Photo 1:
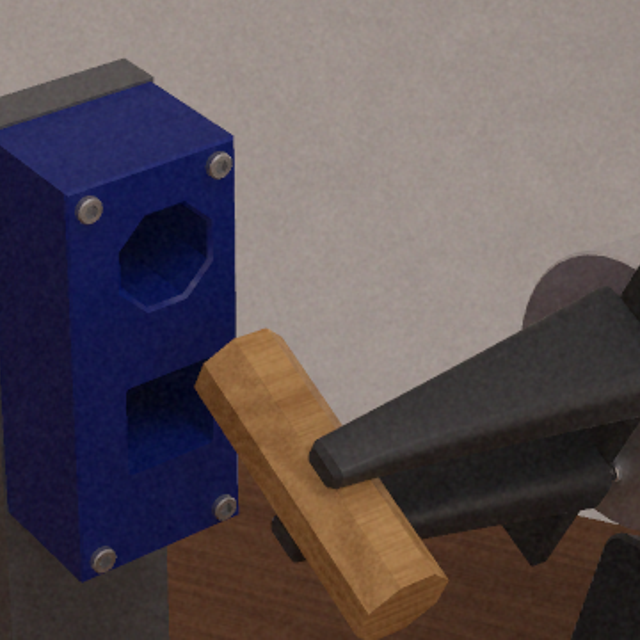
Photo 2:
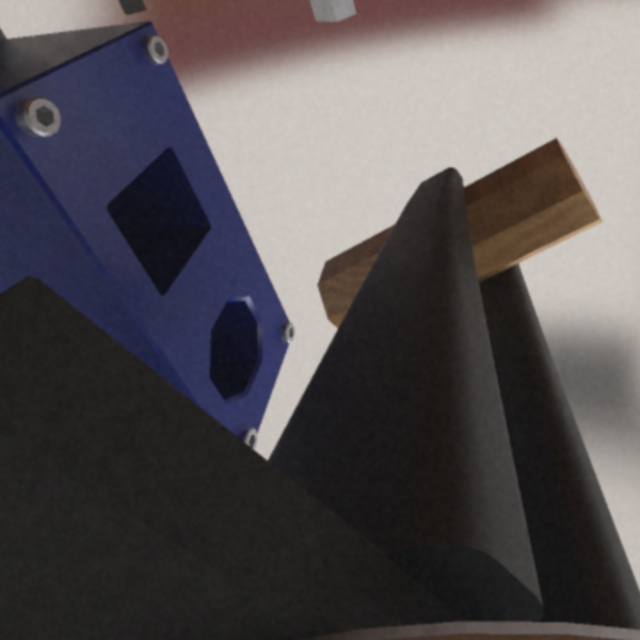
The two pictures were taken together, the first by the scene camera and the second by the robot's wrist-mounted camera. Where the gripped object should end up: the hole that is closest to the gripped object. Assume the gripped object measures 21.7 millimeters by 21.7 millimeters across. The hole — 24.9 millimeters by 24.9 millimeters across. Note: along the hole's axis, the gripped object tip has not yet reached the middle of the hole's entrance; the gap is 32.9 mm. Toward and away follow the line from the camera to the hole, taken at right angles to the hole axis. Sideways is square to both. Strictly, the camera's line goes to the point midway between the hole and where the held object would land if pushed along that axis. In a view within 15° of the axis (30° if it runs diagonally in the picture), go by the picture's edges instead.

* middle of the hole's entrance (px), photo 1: (166, 257)
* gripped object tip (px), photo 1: (238, 362)
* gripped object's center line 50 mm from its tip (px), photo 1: (354, 536)
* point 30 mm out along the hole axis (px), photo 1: (239, 311)
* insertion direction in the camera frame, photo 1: [-0.57, -0.34, 0.75]
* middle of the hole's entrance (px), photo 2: (238, 346)
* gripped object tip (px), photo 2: (347, 298)
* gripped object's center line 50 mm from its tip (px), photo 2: (509, 215)
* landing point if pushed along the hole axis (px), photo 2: (227, 312)
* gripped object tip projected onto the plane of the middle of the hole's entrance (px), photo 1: (158, 300)

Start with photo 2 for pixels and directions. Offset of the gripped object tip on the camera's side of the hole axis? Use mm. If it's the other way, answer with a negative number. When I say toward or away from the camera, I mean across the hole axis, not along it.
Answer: 6

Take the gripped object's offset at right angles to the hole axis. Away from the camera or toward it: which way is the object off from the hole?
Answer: toward

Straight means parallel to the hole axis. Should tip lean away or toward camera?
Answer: toward

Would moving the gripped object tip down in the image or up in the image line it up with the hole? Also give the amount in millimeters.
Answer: down, 9 mm

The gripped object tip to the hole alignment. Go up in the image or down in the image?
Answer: down

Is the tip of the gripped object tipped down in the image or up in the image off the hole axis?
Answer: down
